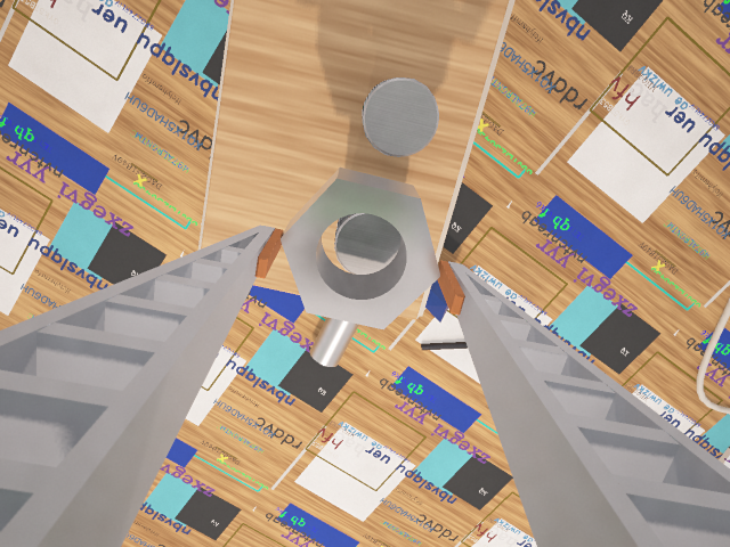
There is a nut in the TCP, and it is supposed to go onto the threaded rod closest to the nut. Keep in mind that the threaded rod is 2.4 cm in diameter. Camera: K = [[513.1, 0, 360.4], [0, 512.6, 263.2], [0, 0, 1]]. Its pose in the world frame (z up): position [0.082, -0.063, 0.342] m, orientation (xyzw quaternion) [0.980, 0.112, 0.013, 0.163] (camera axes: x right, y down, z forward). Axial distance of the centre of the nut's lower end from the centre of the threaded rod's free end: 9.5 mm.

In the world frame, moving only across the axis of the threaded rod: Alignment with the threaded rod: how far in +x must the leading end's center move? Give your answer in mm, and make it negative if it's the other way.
+4

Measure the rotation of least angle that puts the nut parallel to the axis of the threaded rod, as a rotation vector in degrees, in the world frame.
[0, -1, 0]

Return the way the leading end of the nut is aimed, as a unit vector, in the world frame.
[-0.01, 0.00, -1.00]

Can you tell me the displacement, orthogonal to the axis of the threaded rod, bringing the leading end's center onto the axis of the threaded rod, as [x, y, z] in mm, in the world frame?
[3.9, -4.9, 0.0]

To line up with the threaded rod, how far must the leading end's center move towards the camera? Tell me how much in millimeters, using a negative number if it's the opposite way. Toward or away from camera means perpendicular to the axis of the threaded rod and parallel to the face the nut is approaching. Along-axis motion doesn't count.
-6
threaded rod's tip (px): x=369, y=245
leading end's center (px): x=361, y=237
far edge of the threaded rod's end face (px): x=369, y=277
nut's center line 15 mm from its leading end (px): x=361, y=251
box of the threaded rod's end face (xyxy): [336, 213, 402, 276]
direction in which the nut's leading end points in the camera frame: [0.00, -0.32, 0.95]
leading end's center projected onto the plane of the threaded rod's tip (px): x=361, y=229
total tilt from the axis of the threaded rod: 1°
